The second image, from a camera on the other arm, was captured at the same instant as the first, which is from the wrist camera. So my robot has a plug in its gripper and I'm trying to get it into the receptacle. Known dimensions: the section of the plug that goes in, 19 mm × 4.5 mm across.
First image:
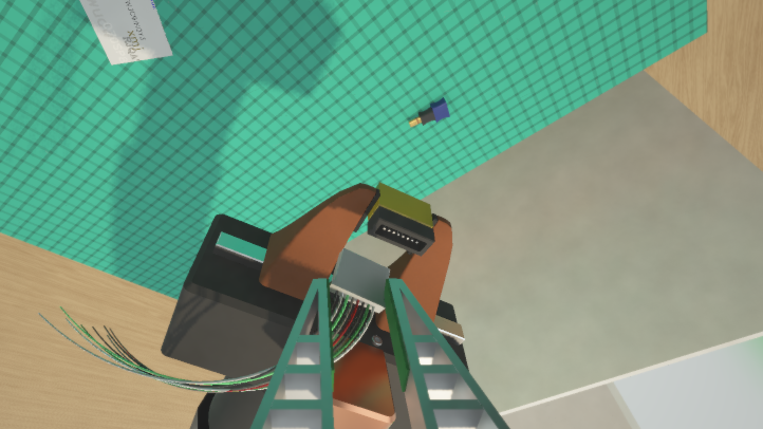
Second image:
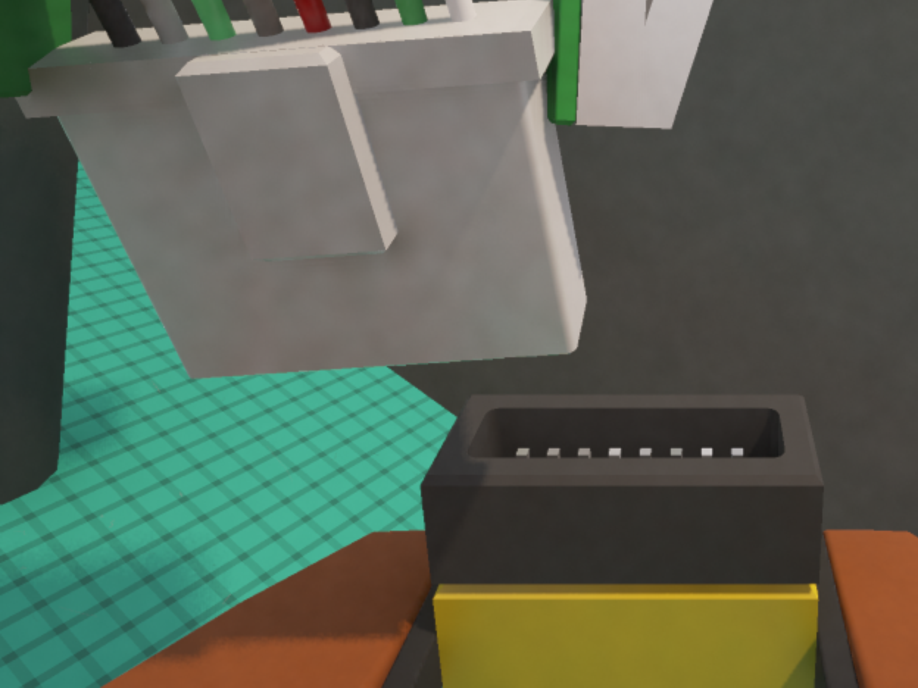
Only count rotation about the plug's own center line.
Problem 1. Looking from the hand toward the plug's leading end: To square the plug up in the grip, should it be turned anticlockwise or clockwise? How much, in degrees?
21° anticlockwise
